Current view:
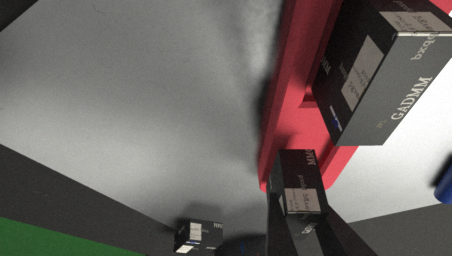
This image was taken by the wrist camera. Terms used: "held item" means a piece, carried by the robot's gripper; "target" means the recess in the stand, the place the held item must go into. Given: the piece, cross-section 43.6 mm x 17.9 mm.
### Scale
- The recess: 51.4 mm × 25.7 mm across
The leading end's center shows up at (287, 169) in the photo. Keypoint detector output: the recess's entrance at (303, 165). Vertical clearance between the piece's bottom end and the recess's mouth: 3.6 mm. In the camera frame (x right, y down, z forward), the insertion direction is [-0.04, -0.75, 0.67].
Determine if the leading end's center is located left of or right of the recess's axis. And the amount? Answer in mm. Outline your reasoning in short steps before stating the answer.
Leading end at (287, 169), recess at (303, 165)
Gap along the axis ≈ 3.6 mm
Pushed straight in, it lands at (285, 164)
Its miss has a component of 17.2 px left
Scale that way ≈ 1.79 px/mm
Offset = 17.2 / 1.79 = 9.6 mm
Final answer: Left, 9.6 mm
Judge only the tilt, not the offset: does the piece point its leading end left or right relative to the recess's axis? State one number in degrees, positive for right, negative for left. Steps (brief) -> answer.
Leading end at (287, 169)
30 mm back along its center line: (296, 224)
If it were straight, that would be at (299, 223)
The difference has a component of 3.9 px left
At about 2.1 px/mm, that's 3.9 / 2.1 = 1.9 mm
Its rear end leans asin(1.9 / 30) = 4° that way, so its leading end points right
Final answer: 4
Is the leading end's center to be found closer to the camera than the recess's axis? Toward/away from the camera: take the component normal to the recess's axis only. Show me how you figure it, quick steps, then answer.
Leading end at (287, 169), recess at (303, 165)
Gap along the axis ≈ 3.6 mm
Pushed straight in, it lands at (285, 164)
Its miss has a component of 4.5 px closer to the camera
Scale that way ≈ 0.92 px/mm
Offset = 4.5 / 0.92 = 4.9 mm
Final answer: Yes
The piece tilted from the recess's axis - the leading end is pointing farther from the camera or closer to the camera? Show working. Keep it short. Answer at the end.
If it were straight, the piece would be seen about 59° from end-on
It's seen about 63° from end-on
Its rear end leans 63 - 59 = 4° farther from the camera, so its leading end points closer to the camera
Final answer: Closer
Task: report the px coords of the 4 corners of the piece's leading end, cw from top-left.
(278, 148), (314, 149), (294, 186), (265, 186)
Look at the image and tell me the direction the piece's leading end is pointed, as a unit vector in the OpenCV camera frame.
[0.01, -0.79, 0.61]
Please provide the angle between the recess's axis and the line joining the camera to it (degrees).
59 degrees
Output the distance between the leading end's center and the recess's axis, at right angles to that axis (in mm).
10.8 mm
